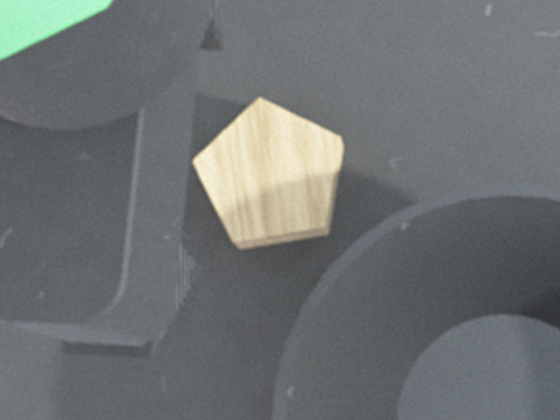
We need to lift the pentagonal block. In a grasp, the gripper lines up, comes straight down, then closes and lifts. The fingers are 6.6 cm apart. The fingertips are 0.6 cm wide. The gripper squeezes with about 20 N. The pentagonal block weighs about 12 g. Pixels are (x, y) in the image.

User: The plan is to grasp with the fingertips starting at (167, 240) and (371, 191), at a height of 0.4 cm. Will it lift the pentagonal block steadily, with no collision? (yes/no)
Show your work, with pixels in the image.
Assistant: Way in: clear.
The fingers overlap it by 1.1 cm from their tips.
Width at the pads: 3.5 cm
Once gripped, the pads press on it about 20° from head-on.
Weight: about 12 g
Center of mass: (272, 177), 1.1 cm horizontally from the middle of where it's gripped
The pads can hold that.
Answer: yes
